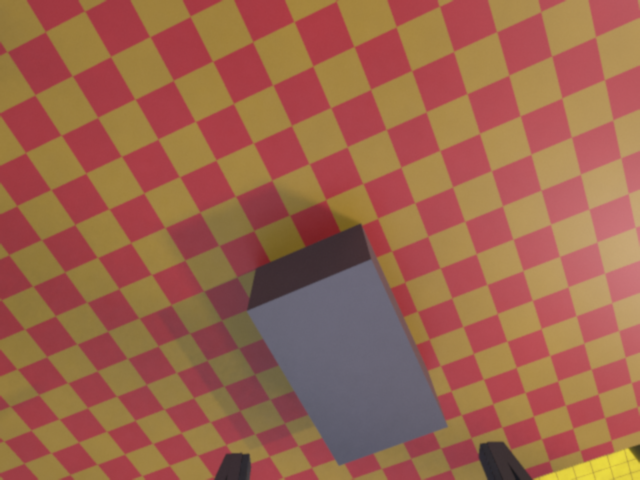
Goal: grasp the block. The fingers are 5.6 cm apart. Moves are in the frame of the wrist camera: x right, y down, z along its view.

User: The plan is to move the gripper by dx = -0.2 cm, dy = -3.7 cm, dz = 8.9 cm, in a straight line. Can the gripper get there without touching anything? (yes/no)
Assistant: yes
